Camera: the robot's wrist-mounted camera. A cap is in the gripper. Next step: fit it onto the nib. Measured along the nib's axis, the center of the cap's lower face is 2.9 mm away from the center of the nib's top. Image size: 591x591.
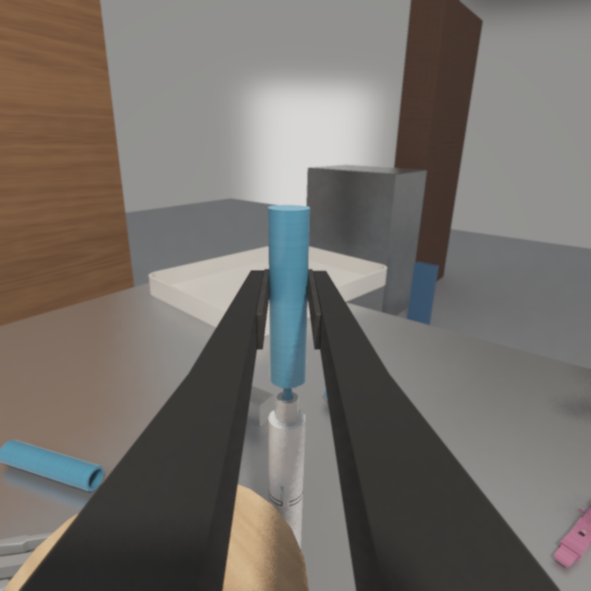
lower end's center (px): [288, 379]
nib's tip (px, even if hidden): [287, 384]
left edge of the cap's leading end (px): [269, 379]
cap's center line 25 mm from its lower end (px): [288, 303]
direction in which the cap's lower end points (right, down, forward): [-0.01, 0.94, 0.33]
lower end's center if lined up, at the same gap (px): [287, 376]
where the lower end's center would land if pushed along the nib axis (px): [287, 387]
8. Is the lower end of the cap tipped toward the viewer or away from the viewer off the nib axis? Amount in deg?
toward, 1°
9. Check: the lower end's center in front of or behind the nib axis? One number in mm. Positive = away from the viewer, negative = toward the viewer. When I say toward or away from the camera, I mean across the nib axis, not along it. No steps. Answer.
-1.6
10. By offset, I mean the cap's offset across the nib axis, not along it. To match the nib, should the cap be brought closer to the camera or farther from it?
Farther
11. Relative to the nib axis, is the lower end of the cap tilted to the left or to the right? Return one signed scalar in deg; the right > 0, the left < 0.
1
